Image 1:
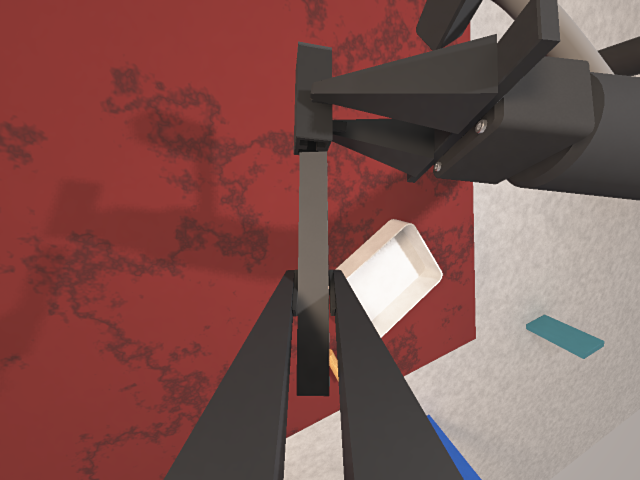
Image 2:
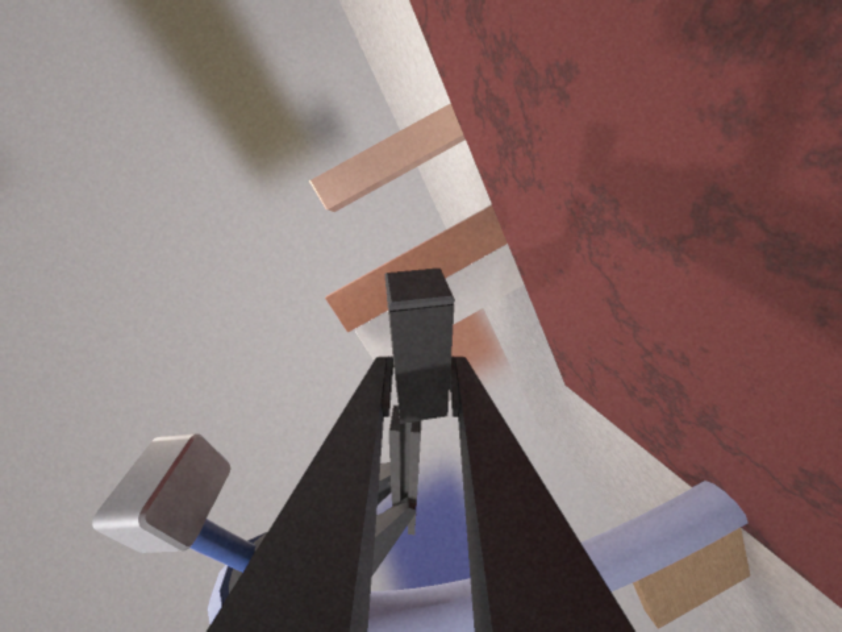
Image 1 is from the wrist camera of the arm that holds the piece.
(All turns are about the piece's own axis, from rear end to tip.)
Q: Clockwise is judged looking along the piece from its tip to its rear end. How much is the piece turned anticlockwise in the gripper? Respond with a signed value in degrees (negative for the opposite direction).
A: -4
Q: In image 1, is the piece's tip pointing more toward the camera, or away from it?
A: away
